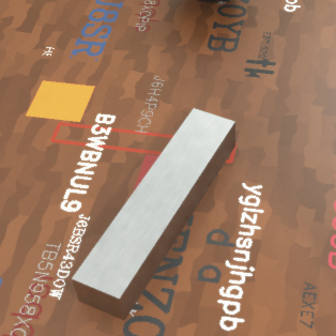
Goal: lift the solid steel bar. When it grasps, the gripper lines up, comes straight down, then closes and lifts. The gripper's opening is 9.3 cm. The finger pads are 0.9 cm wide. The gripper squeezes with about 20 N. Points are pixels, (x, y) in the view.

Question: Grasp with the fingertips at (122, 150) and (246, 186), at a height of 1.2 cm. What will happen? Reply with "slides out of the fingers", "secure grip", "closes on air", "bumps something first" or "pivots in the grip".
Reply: pivots in the grip
